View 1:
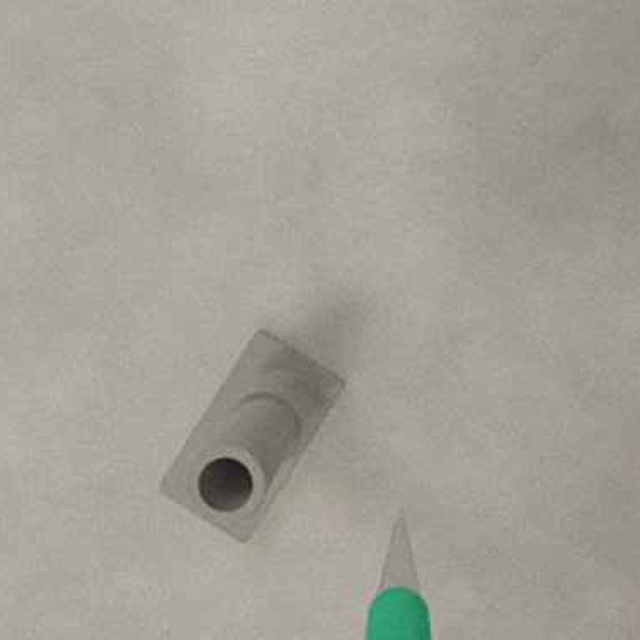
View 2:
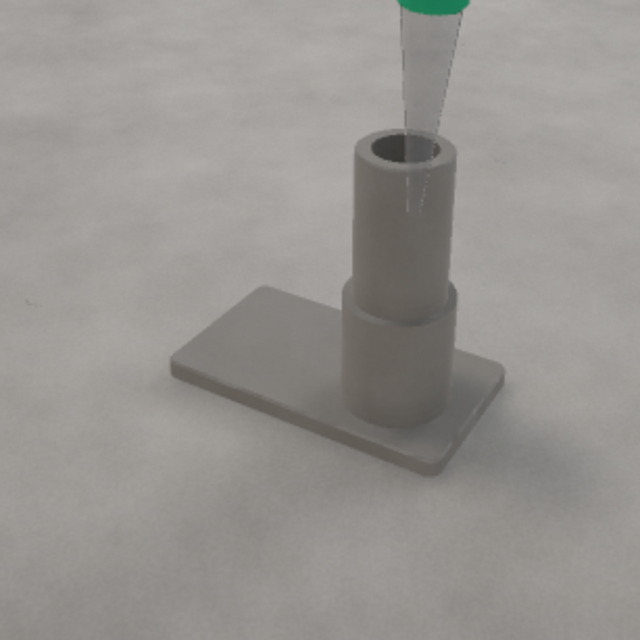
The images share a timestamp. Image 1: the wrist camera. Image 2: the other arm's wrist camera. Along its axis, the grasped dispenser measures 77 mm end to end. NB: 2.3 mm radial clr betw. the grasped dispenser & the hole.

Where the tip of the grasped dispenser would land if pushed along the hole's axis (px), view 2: (411, 262)
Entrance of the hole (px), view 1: (225, 484)
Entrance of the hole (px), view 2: (405, 148)
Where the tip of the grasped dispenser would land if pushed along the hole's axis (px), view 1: (400, 494)
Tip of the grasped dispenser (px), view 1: (400, 514)
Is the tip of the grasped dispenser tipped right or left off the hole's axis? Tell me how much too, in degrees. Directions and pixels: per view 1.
Right, 0.8 deg
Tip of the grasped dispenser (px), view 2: (413, 213)
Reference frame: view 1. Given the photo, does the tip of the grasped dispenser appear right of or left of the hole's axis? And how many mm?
Right, 40.1 mm
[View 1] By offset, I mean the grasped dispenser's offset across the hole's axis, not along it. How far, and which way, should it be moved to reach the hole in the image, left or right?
40.1 mm left
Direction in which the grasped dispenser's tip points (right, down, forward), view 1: [0.01, 0.02, 1.00]
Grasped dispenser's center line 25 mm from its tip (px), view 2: (427, 51)
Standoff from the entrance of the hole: 8.3 mm
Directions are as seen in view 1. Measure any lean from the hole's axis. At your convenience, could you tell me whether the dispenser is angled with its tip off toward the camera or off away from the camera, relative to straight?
Away
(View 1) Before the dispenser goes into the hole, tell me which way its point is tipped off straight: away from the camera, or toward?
Away
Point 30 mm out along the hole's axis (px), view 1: (168, 567)
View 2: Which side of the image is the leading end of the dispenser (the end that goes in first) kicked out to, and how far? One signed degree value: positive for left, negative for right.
2.0°
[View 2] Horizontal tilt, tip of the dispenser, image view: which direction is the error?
Left
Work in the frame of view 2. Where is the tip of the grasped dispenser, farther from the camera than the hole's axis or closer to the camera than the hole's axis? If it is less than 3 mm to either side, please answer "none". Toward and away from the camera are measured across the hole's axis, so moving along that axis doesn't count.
Closer
